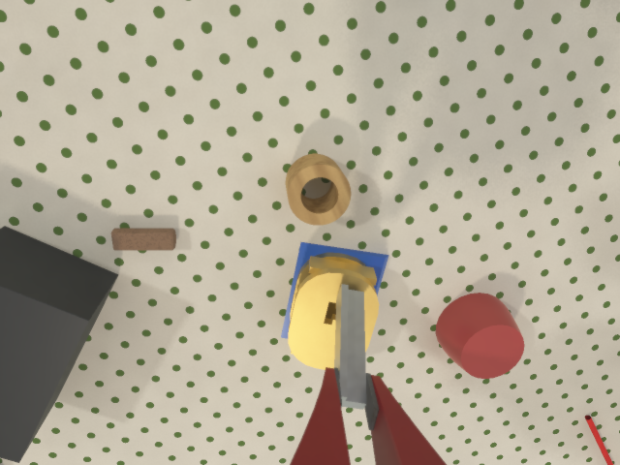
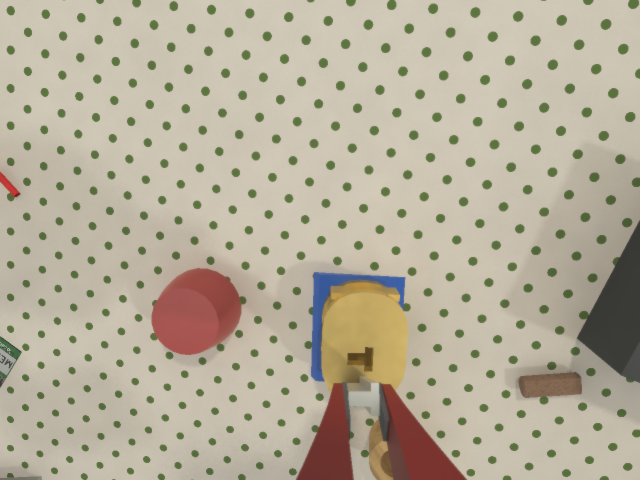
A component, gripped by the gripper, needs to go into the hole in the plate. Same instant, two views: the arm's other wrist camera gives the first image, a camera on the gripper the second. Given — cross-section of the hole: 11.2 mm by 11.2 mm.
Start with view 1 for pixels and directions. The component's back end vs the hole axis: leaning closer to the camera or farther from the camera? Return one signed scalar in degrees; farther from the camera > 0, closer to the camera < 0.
23

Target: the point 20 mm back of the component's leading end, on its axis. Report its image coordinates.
(350, 334)

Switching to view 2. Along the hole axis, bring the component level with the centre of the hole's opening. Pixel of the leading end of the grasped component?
(353, 386)

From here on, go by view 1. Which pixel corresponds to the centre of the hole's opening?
(338, 315)

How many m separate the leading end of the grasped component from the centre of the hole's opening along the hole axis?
0.002 m

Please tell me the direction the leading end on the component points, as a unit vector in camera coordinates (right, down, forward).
[0.07, -0.70, 0.71]

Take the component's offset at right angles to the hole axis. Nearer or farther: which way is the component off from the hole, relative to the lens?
Nearer

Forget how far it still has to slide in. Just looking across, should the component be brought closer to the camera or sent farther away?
farther away

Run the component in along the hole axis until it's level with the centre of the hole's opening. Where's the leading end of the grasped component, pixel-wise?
(350, 290)

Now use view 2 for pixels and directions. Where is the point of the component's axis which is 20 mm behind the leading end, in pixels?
(357, 392)

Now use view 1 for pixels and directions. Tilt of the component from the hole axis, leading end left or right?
Right

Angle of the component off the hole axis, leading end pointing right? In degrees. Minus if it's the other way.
7

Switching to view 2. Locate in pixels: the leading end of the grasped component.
(354, 388)

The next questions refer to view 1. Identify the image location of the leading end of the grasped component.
(350, 293)

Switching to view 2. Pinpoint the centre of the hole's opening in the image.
(360, 359)

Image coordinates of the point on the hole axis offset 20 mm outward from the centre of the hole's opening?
(364, 380)

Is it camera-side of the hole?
No.

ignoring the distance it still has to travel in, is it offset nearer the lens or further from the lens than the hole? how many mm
further from the lens, 12 mm
